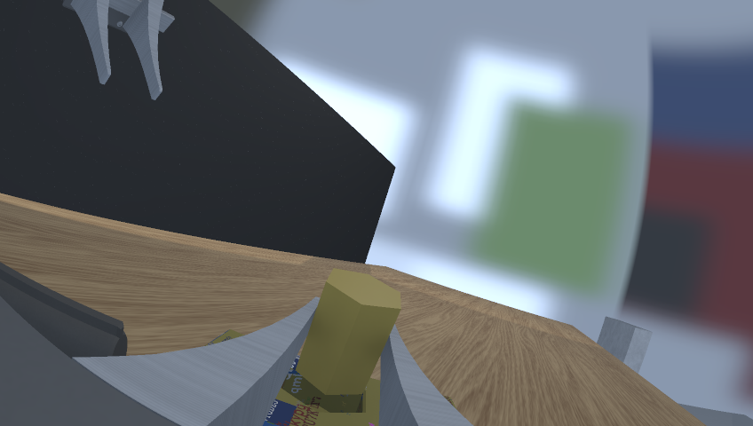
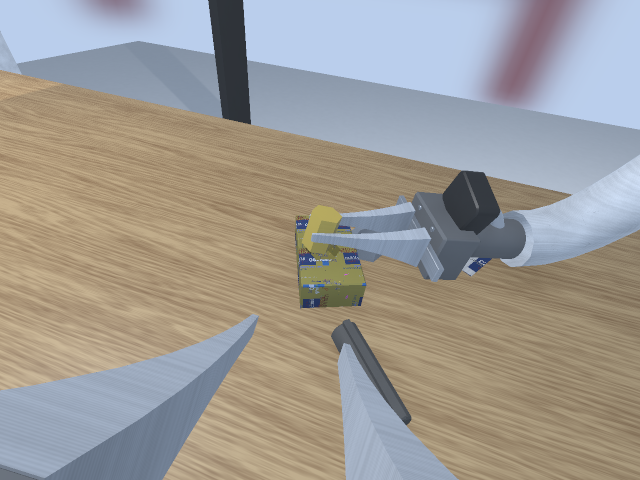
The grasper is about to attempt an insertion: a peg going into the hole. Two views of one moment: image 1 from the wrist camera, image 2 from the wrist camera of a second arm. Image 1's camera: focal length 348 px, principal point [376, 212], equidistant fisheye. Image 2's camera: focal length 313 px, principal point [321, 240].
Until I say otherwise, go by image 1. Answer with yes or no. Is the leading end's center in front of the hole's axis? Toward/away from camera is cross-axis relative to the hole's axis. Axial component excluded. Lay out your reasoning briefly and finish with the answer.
Image 1: leading end at [332, 371], hole at [323, 388]
Image 2: leading end at [316, 244], hole at [323, 248]
Let g be the gap along the axis, d the offset away from image 1's camera, and s the offset to the right in image 1
s ≈ 0.9 mm
In image 1 it looks 7.3 mm out along the axis: 0.9 g + 0.44 d = 7.3
In image 2 it looks -7.7 mm across the axis (right is positive): -0.98 d - 0.18 s = -7.7
Solving: g = 4.4 mm, d = 7.7 mm
Answer: No
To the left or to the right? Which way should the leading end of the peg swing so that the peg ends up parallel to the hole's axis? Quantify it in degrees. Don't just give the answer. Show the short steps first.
Leading end at [332, 371]
30 mm back along its center line: [358, 306]
If it were straight, that would be at [355, 299]
The difference has a component of 4.4 px to the right
At about 2.83 px/mm, that's 4.4 / 2.83 = 1.6 mm
Its top leans asin(1.6 / 30) = 3° that way, so its leading end points to the left
Answer: 3° right
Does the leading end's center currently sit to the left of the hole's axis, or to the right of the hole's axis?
Right
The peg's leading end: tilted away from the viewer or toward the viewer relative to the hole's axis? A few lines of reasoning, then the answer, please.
If it were straight, the peg would be seen about 67° from end-on
It's seen about 55° from end-on
Its top leans 67 - 55 = 12° toward the viewer, so its leading end points away from the viewer
Answer: Away
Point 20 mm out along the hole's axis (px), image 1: [339, 340]
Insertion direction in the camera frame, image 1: [-0.30, 0.95, -0.07]
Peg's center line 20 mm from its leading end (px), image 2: [321, 228]
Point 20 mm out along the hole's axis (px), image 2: [325, 233]
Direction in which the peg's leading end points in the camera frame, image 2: [-0.29, 0.77, 0.57]
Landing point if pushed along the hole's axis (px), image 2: [315, 247]
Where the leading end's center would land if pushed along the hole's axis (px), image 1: [328, 381]
